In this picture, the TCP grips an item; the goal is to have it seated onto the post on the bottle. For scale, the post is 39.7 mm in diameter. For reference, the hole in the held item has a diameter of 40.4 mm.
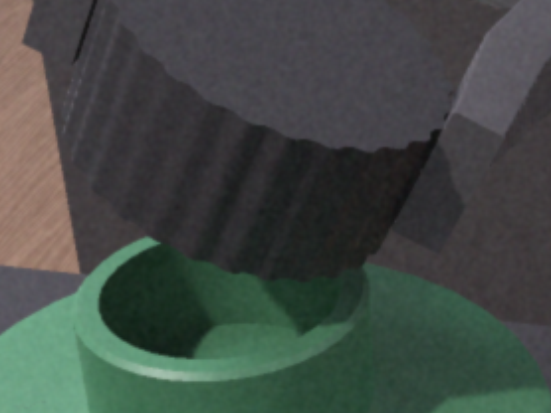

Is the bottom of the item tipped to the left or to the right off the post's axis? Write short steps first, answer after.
Bottom at [229, 163]
20 mm back along its center line: [284, 35]
If it were straight, that would be at [214, 16]
The difference has a component of 66.9 px to the right
At about 8.15 px/mm, that's 66.9 / 8.15 = 8.2 mm
Its rear end leans asin(8.2 / 20) = 24° that way, so its bottom points to the left
Final answer: Left
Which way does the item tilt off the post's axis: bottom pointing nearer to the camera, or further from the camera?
Further
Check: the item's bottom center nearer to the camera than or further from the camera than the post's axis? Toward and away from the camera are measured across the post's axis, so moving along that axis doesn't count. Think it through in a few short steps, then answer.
Bottom at [229, 163], post at [220, 290]
Gap along the axis ≈ 14.7 mm
Pushed straight on, it lands at [239, 261]
Its miss has a component of 27.0 px further from the camera
Scale that way ≈ 3.83 px/mm
Offset = 27.0 / 3.83 = 7.0 mm
Final answer: Further
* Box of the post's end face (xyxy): [78, 220, 363, 372]
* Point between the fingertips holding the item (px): [256, 89]
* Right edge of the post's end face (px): [362, 275]
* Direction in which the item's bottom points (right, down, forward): [-0.36, 0.67, 0.64]
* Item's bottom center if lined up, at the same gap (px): [208, 191]
